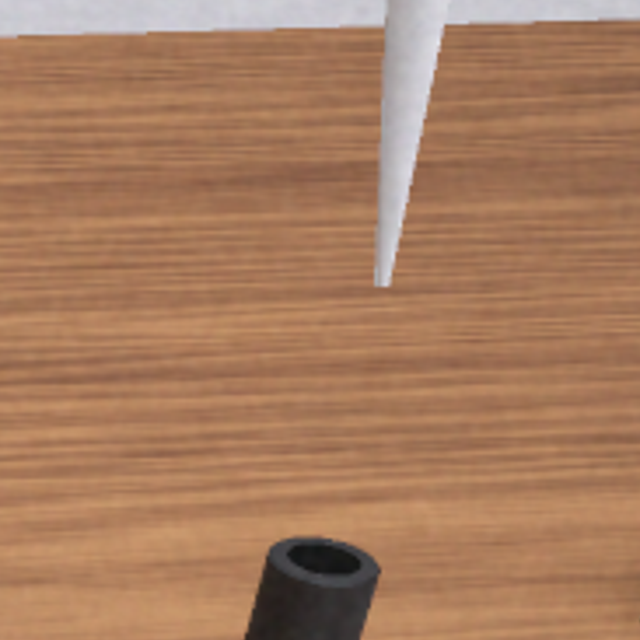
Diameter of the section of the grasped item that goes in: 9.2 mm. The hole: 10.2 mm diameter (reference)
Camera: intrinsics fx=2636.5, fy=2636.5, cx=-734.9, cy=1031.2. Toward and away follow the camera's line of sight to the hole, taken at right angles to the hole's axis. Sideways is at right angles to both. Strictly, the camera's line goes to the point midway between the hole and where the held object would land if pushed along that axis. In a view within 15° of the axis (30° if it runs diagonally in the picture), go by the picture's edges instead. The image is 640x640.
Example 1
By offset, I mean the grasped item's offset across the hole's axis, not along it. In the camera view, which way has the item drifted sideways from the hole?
To the left
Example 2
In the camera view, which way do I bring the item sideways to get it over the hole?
To the right
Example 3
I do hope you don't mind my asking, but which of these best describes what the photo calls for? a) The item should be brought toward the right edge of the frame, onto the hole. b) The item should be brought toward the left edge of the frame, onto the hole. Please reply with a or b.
a
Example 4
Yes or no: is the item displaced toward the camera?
Yes
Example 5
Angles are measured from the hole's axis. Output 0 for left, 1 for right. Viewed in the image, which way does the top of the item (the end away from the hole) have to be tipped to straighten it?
1
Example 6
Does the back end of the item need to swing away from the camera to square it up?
No
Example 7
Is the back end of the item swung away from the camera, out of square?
Yes
